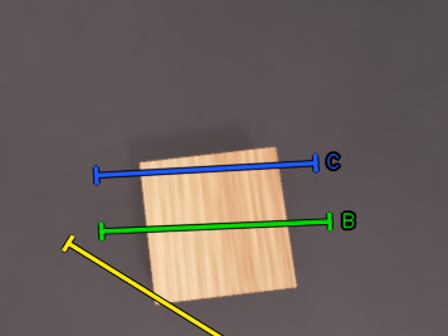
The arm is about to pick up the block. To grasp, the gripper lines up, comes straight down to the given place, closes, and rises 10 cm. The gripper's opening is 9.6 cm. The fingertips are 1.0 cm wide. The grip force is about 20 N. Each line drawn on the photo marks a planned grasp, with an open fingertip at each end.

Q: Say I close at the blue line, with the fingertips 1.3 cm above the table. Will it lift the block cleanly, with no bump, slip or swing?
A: Yes.
